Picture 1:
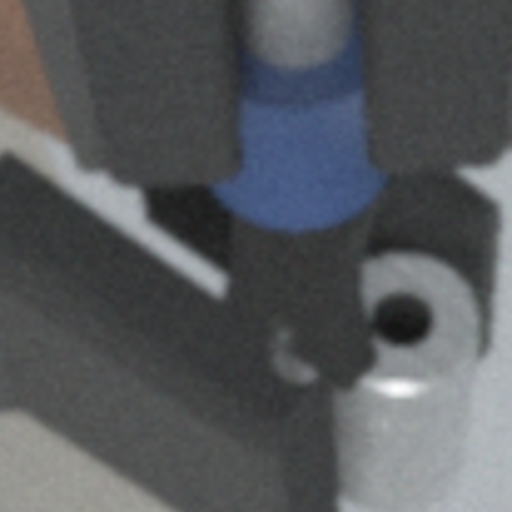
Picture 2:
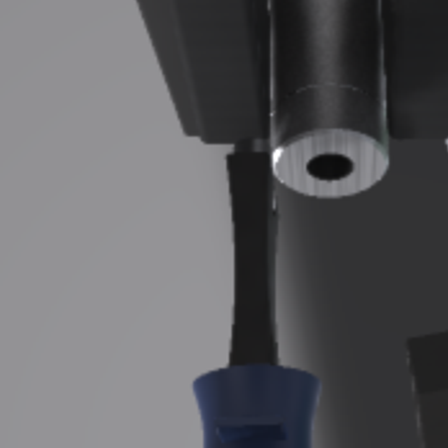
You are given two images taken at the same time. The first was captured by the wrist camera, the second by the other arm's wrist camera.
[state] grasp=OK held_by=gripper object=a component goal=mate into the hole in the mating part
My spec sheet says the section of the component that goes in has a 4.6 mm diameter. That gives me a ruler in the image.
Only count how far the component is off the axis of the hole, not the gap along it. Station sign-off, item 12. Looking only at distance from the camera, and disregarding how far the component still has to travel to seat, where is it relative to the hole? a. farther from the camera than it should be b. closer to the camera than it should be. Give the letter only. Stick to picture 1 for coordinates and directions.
b
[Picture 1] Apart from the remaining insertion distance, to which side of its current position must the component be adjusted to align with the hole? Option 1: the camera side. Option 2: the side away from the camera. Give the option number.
2
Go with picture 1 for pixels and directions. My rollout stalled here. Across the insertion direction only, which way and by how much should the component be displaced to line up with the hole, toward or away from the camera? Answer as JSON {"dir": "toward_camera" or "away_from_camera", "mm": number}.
{"dir": "away_from_camera", "mm": 4.0}
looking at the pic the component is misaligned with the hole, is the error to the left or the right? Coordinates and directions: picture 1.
to the left
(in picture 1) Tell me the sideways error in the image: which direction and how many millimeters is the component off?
Left, 8.7 mm
